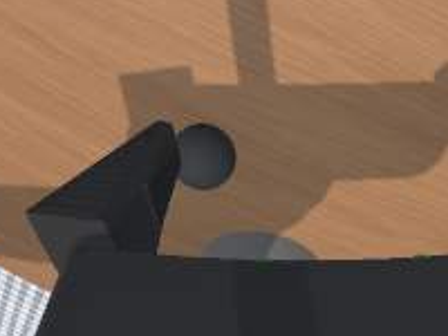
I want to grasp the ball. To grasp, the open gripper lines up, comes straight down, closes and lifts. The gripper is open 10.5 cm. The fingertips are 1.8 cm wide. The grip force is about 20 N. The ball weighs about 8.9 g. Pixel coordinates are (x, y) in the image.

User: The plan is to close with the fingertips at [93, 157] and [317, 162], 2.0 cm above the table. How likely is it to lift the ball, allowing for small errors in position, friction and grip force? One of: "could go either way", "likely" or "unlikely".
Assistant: could go either way
